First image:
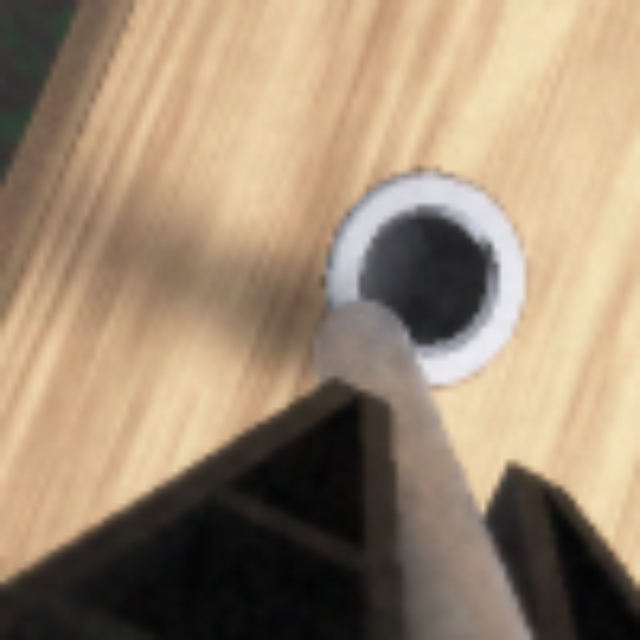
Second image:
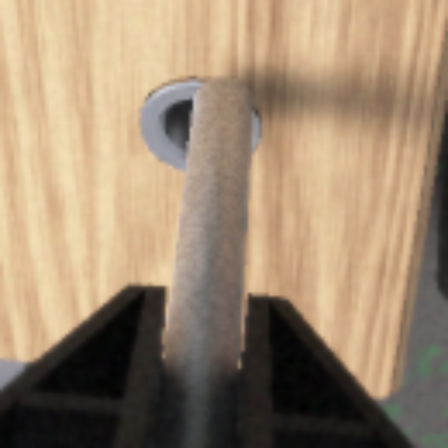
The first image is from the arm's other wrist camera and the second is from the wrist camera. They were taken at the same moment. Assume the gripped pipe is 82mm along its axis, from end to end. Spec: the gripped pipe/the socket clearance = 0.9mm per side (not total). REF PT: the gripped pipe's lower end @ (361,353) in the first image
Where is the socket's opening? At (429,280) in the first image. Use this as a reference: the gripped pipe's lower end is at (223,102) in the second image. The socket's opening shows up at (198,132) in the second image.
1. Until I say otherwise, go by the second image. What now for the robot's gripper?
Swing the gripped pipe's back end 2.8° left and 7.4° to the far side, pivoting on its tip. Shift the gripped pipe 2.2 mm left and 6.5 mm to the far side. Then slide it straight in.
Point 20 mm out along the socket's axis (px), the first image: (488,302)
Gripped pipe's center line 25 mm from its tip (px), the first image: (385,433)
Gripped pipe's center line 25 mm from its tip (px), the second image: (212,239)
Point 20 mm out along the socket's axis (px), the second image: (175,253)
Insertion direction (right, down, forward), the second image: [0.14, -0.68, 0.72]
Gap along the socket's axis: 1.5 mm
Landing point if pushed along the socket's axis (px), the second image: (225,94)
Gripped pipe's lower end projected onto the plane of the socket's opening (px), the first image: (358,350)

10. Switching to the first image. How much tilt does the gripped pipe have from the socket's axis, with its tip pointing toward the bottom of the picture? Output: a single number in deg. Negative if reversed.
-5.0

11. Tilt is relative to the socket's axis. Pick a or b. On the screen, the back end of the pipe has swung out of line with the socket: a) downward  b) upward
a

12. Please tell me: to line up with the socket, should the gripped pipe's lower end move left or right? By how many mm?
5.1 mm right

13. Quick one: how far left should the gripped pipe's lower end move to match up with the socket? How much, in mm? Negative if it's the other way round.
-5.1
